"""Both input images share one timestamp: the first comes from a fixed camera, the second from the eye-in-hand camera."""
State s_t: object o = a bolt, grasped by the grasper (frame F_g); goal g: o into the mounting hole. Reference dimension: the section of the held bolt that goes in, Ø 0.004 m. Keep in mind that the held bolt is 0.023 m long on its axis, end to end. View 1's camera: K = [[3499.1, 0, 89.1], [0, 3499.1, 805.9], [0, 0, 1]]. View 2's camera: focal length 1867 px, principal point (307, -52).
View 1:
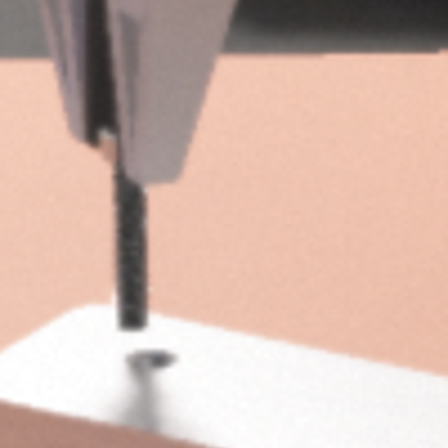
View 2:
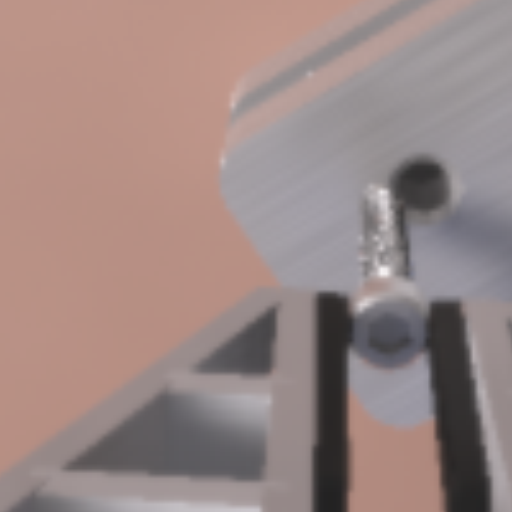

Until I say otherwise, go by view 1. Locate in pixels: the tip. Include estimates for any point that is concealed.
(132, 328)

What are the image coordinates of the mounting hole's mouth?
(152, 358)

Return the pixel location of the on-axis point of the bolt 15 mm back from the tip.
(130, 202)

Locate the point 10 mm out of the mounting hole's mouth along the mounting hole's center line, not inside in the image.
(153, 274)

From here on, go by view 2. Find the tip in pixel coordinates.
(382, 206)

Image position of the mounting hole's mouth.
(425, 189)

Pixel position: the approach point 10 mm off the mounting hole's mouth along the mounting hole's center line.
(430, 233)

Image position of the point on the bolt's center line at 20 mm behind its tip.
(388, 312)

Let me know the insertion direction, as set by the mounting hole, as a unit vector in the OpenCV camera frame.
[0.02, -0.23, 0.97]

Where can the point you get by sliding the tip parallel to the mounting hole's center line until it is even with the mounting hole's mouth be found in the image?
(381, 195)

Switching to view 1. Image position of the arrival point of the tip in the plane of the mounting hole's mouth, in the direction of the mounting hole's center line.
(132, 348)

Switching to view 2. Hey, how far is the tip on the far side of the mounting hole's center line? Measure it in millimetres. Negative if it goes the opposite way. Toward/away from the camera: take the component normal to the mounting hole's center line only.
+0.2

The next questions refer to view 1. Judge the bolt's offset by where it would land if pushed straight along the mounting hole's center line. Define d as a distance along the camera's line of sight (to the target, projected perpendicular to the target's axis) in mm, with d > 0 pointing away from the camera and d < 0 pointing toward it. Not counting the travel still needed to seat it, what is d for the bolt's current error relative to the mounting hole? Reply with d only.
3.0

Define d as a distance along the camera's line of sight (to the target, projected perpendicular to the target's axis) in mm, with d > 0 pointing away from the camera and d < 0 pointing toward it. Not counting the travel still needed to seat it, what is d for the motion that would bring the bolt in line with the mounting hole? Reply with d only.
-3.0
